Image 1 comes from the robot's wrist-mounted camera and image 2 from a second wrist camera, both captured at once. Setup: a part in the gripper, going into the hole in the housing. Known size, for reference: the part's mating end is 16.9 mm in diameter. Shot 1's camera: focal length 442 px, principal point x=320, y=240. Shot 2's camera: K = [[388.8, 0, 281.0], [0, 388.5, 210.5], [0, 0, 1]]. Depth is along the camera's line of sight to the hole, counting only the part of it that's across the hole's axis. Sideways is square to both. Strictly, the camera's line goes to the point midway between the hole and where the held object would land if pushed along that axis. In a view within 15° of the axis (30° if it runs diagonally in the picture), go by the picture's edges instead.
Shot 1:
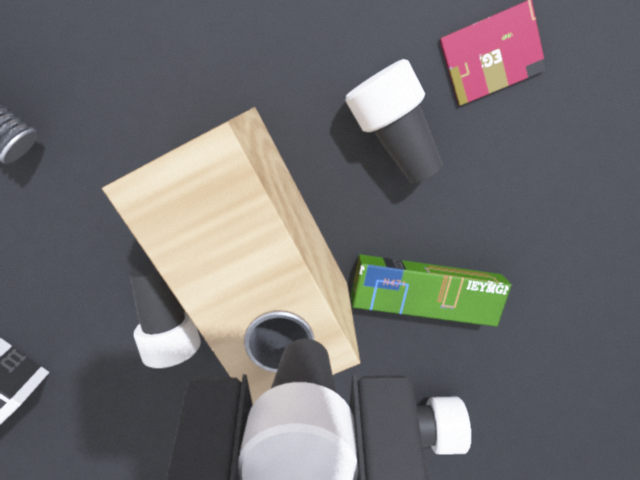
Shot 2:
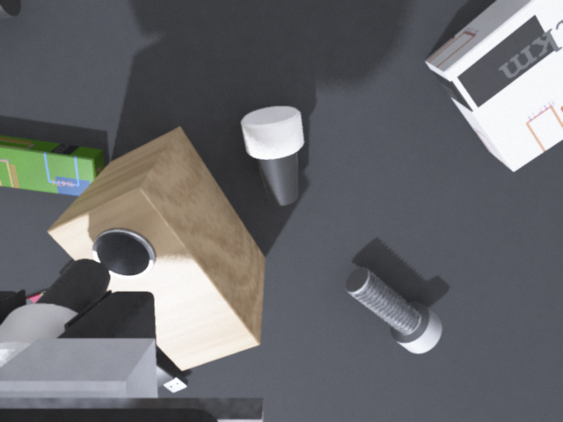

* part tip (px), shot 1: x=305, y=358
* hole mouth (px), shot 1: x=279, y=344
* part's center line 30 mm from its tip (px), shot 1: x=299, y=444
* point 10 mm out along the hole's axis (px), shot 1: x=276, y=365
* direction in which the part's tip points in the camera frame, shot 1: [0.01, -0.35, 0.94]
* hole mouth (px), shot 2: x=123, y=256
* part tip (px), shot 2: x=89, y=274
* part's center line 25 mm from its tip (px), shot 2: x=52, y=336
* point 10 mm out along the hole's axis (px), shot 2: x=112, y=275
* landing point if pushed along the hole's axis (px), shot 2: x=100, y=258
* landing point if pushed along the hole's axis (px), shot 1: x=306, y=341
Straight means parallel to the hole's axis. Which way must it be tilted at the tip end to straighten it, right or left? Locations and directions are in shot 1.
left
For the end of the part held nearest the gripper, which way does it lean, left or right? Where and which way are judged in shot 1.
left
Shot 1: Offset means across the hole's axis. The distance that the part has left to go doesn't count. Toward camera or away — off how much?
1.5 mm toward the camera.
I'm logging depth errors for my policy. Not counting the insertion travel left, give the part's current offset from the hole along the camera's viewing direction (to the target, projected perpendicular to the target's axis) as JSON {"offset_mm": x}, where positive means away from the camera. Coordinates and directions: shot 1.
{"offset_mm": -1.5}
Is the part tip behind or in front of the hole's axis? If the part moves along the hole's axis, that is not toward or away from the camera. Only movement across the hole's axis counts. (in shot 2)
behind
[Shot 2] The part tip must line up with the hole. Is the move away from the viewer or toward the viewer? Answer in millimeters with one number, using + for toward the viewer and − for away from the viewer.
5.2
